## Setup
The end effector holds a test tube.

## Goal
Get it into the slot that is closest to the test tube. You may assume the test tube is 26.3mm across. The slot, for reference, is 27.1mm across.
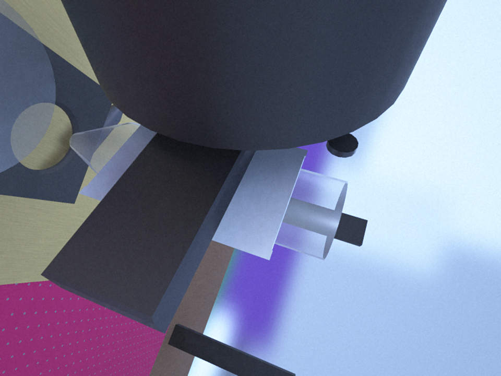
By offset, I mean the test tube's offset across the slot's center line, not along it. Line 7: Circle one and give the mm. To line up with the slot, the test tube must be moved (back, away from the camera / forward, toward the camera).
Forward, toward the camera, 2 mm
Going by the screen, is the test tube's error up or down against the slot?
The error is up on the screen.
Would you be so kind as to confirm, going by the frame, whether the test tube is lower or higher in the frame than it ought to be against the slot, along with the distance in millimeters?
Higher, 2 mm
